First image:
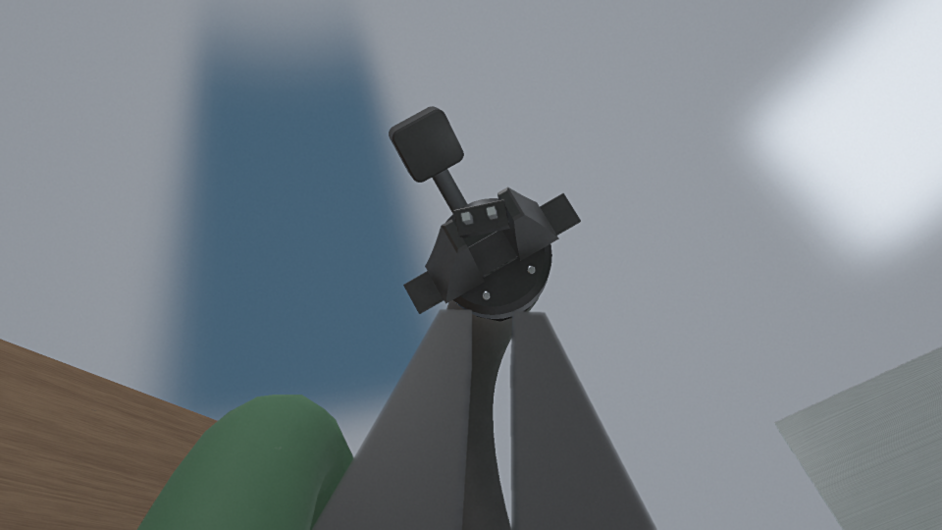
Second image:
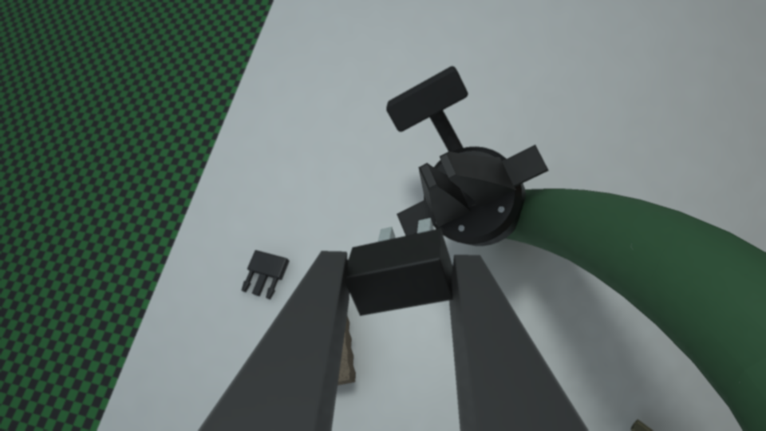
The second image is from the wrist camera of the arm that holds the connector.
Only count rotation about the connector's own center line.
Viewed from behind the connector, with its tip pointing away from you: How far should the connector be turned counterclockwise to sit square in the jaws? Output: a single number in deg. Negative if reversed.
-18.6
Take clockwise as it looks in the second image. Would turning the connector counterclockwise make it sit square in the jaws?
No
